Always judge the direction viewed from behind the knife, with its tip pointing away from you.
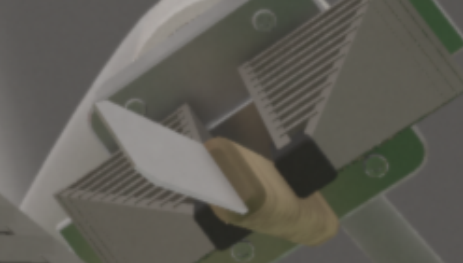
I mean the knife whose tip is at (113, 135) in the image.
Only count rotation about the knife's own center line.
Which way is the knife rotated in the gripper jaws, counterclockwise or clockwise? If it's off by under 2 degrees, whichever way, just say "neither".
neither
